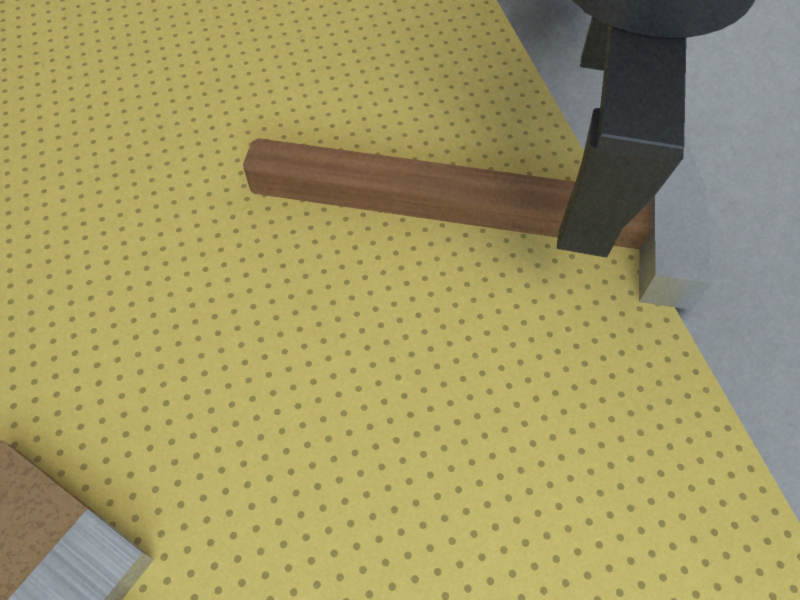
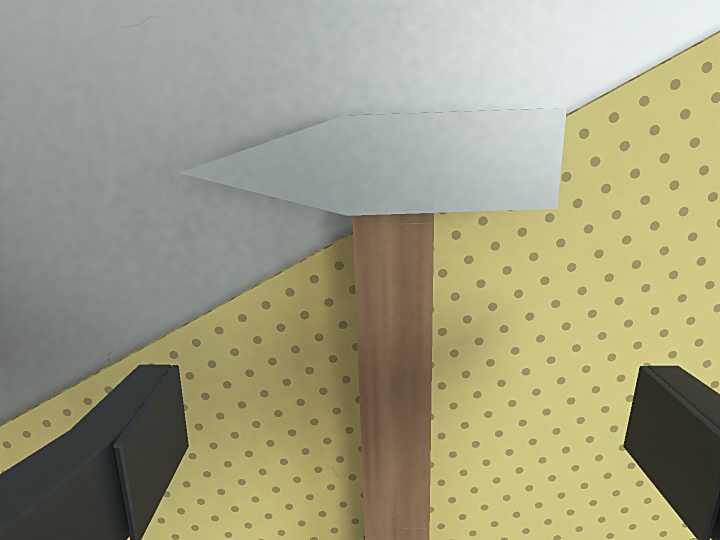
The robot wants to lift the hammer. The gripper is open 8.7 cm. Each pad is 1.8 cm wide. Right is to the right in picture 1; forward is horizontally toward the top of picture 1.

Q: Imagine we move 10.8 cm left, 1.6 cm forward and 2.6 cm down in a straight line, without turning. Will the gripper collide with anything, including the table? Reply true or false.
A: false
